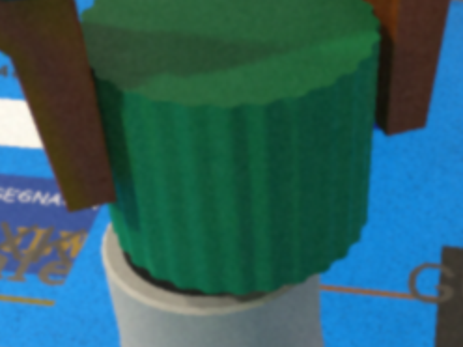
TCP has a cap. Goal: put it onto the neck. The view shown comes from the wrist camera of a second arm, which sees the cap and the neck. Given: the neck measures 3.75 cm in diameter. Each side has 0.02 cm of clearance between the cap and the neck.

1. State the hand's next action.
Move the cap 0.0053 m to the left and 0.0012 m nearer to the camera. Then guide it straight on.
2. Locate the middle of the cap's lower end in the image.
(240, 208)
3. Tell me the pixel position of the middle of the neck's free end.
(211, 235)
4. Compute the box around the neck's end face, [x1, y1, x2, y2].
[106, 173, 316, 308]
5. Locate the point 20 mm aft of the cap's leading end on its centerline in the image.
(232, 99)
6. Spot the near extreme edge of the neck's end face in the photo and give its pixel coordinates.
(216, 307)
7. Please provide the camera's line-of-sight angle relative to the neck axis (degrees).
52
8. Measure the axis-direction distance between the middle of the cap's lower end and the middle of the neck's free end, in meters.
0.0044
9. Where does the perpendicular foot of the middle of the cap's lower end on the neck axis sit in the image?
(209, 214)
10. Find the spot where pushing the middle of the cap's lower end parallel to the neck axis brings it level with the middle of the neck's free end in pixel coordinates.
(242, 229)
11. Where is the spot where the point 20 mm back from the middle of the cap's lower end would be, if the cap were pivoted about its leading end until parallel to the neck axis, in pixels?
(232, 99)
